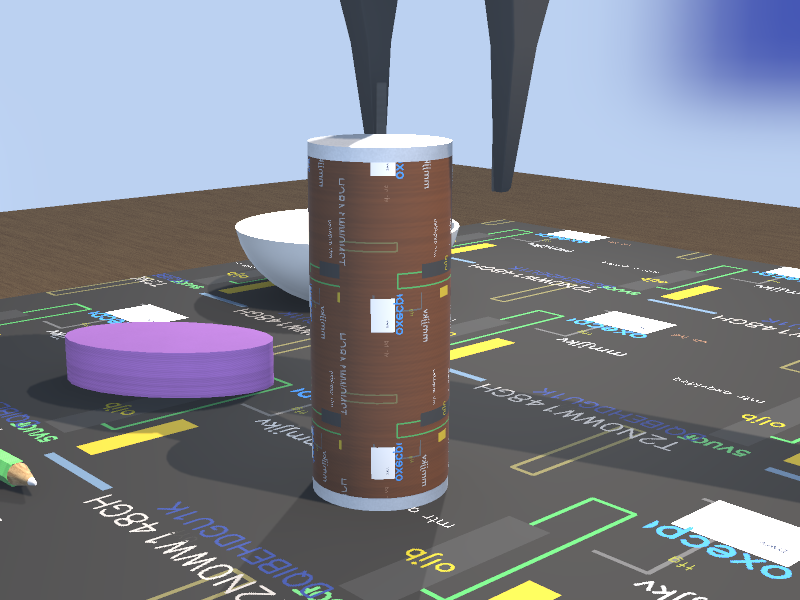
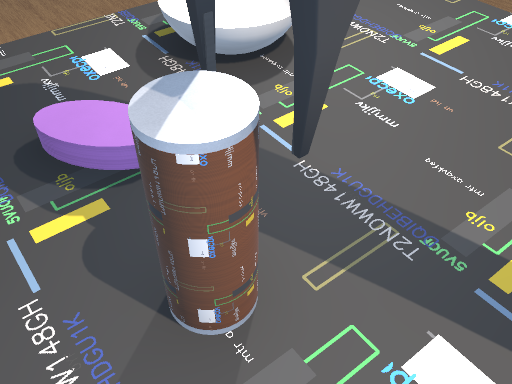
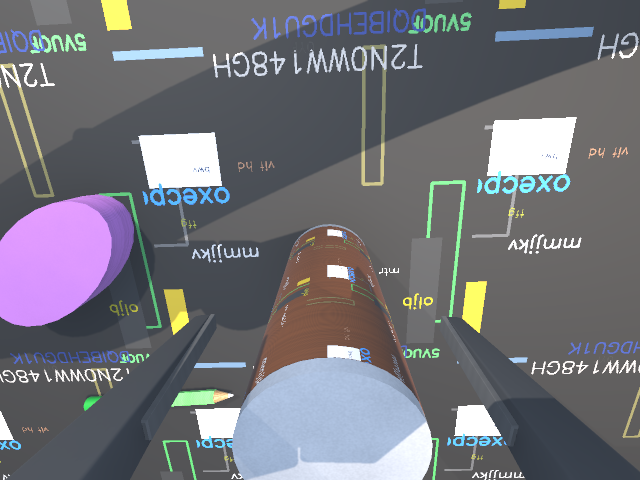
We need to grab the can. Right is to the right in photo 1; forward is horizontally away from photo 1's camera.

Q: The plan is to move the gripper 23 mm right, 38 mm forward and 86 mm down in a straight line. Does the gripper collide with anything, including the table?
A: No.
